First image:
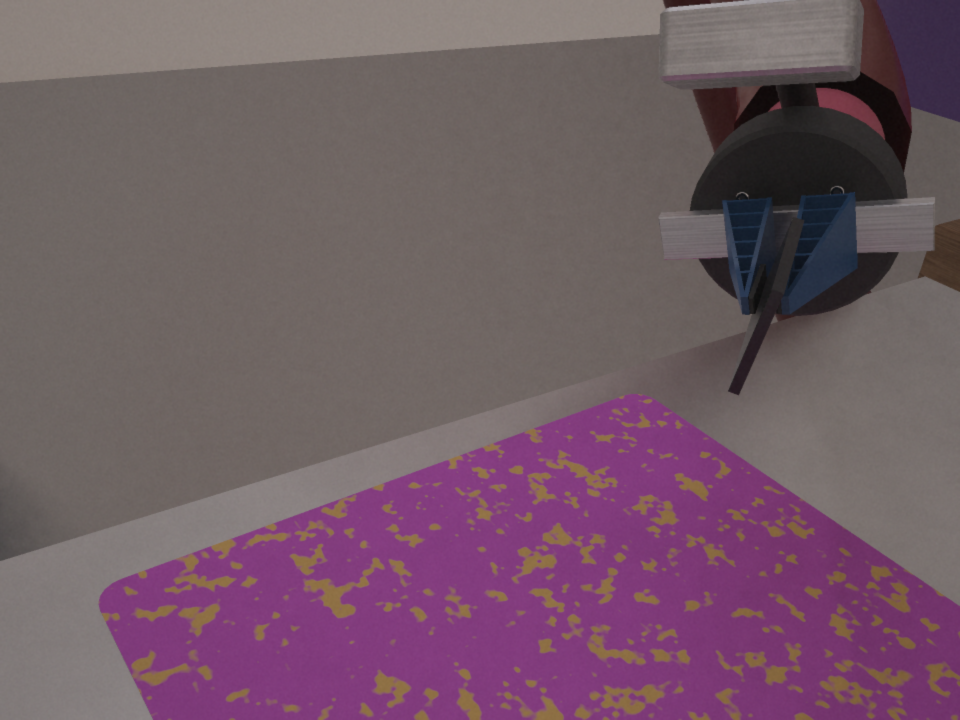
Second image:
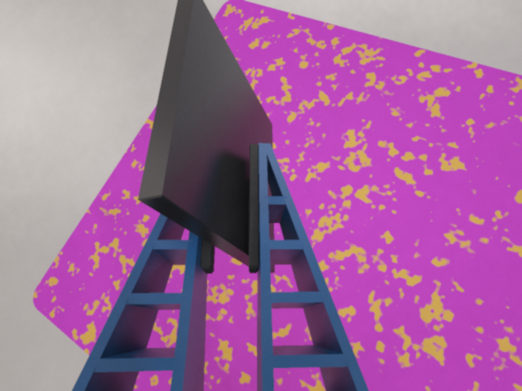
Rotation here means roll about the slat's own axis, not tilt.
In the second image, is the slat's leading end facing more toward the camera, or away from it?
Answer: away
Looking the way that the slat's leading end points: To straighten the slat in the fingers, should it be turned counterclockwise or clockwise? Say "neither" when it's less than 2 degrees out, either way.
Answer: clockwise
